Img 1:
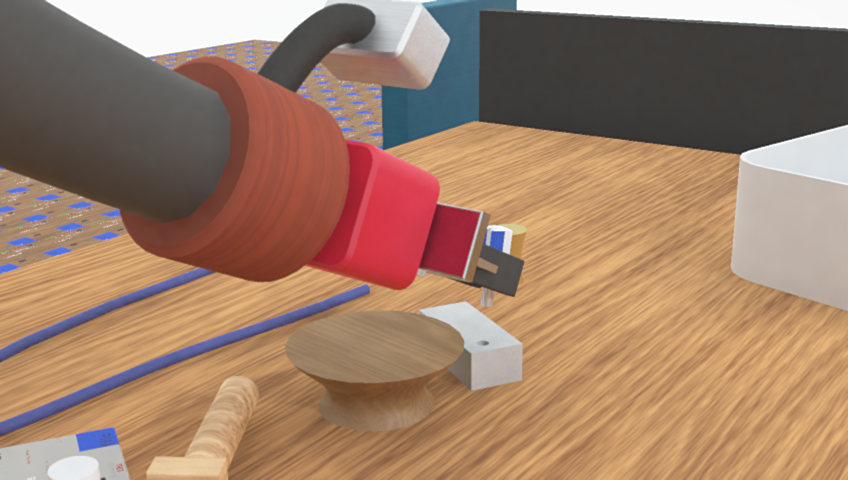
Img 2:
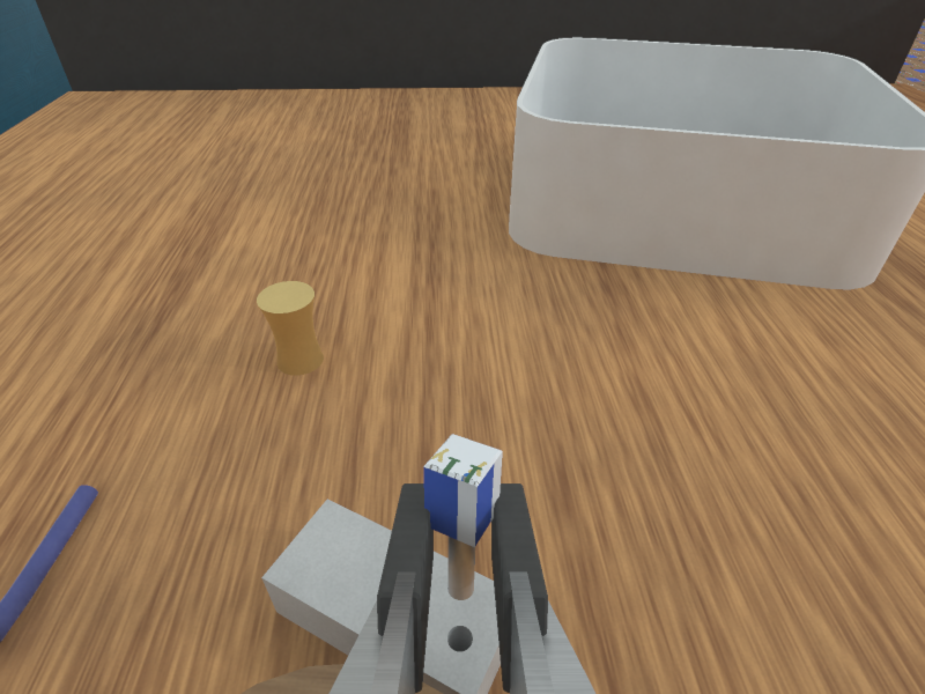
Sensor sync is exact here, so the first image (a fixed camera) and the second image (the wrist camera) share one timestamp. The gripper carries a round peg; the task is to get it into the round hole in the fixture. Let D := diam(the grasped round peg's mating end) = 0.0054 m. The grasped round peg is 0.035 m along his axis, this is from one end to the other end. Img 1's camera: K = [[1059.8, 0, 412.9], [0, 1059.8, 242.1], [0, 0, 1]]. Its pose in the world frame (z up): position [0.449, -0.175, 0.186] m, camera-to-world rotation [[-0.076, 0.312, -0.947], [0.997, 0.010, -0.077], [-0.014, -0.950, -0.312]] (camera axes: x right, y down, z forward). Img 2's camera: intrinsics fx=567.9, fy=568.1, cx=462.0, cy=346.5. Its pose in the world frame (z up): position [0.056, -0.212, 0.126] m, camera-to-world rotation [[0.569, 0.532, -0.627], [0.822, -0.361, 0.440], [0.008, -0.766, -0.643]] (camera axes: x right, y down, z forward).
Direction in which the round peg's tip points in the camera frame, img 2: [-0.02, 0.87, 0.49]
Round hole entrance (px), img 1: (482, 343)
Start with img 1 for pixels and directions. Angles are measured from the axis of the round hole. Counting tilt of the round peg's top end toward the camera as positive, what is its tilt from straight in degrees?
-9°
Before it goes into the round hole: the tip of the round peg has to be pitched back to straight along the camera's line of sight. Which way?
Away from the lens
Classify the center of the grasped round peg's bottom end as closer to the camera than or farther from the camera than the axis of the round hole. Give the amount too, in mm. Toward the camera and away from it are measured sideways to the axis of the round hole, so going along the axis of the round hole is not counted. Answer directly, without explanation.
Farther, 2.1 mm
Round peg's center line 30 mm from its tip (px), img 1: (495, 239)
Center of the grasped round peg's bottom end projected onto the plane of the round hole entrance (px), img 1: (486, 341)
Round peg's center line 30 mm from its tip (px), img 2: (463, 479)
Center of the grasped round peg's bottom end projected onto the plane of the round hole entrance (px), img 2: (460, 626)
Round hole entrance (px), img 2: (460, 638)
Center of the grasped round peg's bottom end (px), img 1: (486, 305)
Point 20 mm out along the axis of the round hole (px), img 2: (460, 595)
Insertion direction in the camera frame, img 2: [-0.01, 0.77, 0.64]
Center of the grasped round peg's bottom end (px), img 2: (460, 588)
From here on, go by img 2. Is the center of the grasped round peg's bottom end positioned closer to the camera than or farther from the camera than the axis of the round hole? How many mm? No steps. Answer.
Farther, 2.6 mm
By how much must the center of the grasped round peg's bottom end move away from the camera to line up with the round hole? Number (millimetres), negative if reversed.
-2.6
